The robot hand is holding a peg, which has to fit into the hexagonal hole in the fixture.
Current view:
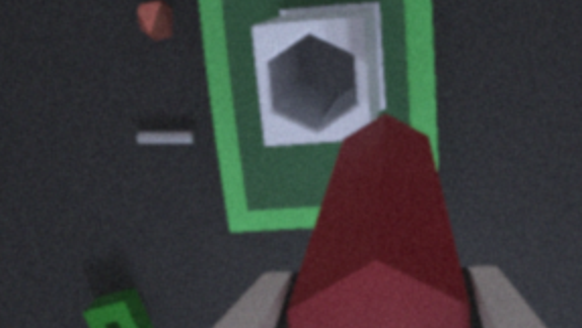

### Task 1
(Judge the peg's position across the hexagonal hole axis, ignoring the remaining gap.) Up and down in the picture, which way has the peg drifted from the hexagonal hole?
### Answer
Down
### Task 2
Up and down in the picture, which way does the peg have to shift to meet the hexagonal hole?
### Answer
Up
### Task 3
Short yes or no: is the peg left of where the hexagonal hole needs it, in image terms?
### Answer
No
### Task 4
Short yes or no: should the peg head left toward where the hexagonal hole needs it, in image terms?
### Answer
Yes
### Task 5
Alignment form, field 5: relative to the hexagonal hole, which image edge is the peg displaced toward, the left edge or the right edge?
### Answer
Right edge
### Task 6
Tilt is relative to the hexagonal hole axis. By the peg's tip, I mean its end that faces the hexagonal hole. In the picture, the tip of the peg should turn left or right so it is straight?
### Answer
right
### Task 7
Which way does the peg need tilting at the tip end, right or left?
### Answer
Right
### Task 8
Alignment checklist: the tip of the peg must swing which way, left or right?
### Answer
right
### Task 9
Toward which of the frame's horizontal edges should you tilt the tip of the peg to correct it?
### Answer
Toward the top edge
